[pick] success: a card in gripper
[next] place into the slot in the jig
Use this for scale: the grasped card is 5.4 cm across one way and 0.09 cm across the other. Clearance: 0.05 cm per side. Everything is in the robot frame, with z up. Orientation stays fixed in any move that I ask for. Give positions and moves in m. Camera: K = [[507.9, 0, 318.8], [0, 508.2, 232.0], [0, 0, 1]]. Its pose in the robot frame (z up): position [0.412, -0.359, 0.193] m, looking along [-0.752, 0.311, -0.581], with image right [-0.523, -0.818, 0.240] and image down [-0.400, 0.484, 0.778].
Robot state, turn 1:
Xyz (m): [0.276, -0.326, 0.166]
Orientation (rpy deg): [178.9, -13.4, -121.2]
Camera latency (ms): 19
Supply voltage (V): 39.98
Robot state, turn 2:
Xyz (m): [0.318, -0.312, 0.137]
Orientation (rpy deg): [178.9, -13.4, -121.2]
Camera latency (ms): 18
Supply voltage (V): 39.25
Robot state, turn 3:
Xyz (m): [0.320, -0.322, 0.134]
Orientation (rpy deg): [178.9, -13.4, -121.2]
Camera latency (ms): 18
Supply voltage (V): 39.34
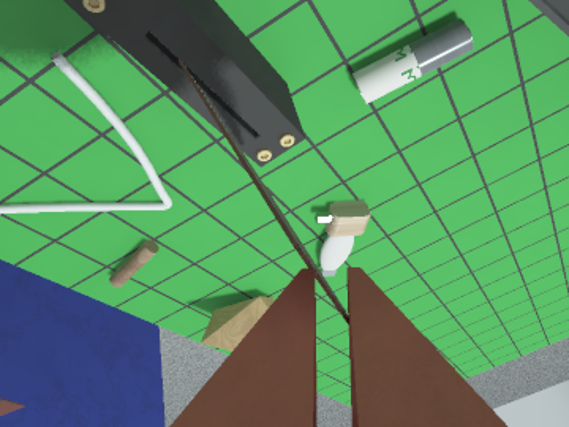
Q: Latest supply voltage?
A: 39.34 V
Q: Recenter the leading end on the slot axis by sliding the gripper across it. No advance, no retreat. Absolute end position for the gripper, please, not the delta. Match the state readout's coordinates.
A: [0.324, -0.321, 0.134]
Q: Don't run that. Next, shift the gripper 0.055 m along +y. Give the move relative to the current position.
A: [0.000, 0.055, 0.000]
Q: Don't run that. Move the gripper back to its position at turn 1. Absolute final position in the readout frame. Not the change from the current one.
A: [0.276, -0.326, 0.166]
